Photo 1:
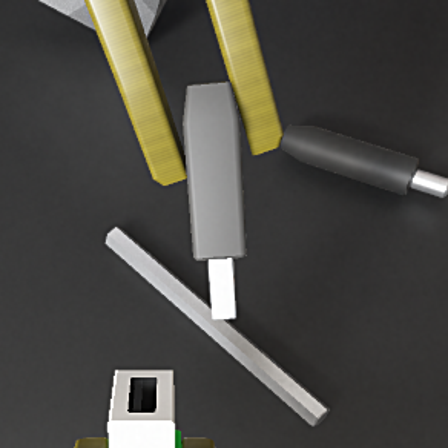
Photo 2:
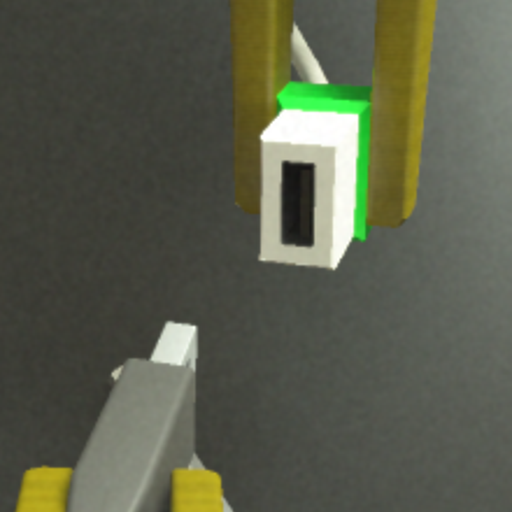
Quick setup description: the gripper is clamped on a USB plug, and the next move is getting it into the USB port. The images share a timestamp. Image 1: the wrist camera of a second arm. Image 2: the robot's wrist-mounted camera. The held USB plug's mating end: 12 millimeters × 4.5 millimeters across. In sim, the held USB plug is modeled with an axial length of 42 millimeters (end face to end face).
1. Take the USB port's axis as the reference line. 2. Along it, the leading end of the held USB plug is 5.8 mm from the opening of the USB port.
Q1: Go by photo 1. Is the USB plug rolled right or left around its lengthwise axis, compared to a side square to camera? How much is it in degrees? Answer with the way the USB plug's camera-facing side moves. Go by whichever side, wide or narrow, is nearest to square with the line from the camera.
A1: Left, 2 degrees
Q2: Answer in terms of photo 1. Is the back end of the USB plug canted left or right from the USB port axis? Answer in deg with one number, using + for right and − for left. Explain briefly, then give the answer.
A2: Tip at [224, 310]
30 mm back along its center line: [214, 153]
If it were straight, that would be at [230, 155]
The difference has a component of 15.1 px left
At about 5.54 px/mm, that's 15.1 / 5.54 = 2.7 mm
Its back end leans asin(2.7 / 30) = 5° that way, so its tip points right
Final answer: -5
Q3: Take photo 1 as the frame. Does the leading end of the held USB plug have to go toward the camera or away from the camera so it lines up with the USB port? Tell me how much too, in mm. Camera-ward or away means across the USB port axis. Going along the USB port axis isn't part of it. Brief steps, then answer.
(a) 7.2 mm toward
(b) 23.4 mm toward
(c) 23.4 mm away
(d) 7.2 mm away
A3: Photo 1: tip at [224, 310], USB port at [142, 394]
Photo 2: tip at [181, 356], USB port at [297, 204]
Let g be the gap along the axis, d the offset away from photo 1's camera, and s the offset to the right in photo 1
s ≈ 15.0 mm
In photo 1 it looks 16.2 mm out along the axis: 0.87 g + 0.5 d - 0.03 s = 16.2
In photo 2 it looks 27.6 mm out along the axis: 0.42 g + 0.79 d + 0.45 s = 27.6
Solving: g = 5.7 mm, d = 23.4 mm
Final answer: b
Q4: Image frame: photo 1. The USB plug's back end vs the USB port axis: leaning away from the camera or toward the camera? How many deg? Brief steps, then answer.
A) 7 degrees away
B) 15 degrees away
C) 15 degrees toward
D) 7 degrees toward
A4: If it were straight, the USB plug would be seen about 66° from end-on
It's seen about 73° from end-on
Its back end leans 73 - 66 = 7° away from the camera, so its tip points toward the camera
Final answer: A
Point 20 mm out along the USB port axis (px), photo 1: [140, 287]
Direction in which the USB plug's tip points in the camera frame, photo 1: [0.09, 0.93, 0.36]
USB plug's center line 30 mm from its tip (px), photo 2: [125, 493]
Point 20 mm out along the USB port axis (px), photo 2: [258, 262]
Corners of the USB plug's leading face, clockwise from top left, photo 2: [166, 320], [197, 325], [195, 391], [166, 387]
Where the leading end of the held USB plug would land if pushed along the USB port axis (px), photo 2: [193, 339]
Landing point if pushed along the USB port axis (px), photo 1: [223, 336]
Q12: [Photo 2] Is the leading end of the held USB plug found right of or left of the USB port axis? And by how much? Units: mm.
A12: Left, 14.7 mm
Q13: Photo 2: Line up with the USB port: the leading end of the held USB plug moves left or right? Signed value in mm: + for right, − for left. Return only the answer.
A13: 14.7
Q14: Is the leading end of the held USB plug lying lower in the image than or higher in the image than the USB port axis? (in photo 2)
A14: Lower
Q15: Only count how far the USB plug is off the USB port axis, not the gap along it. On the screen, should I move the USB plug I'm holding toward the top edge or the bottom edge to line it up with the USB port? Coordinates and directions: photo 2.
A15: top
